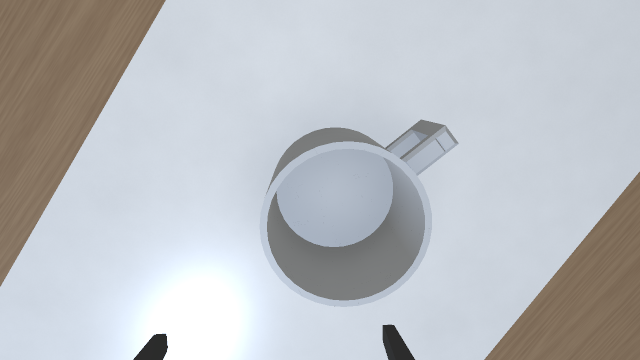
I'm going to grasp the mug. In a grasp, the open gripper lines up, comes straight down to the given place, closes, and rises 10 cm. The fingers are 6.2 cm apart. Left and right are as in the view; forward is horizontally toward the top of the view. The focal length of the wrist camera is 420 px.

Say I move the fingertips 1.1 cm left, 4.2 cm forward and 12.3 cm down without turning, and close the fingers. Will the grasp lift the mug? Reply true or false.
false

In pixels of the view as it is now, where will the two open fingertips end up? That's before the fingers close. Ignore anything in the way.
(211, 142) and (323, 139)

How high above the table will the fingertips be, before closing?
4.1 cm

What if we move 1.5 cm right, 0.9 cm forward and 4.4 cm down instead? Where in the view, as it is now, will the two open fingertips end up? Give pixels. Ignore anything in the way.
(242, 253) and (402, 247)

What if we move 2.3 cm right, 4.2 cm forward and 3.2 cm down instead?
(254, 174) and (434, 169)
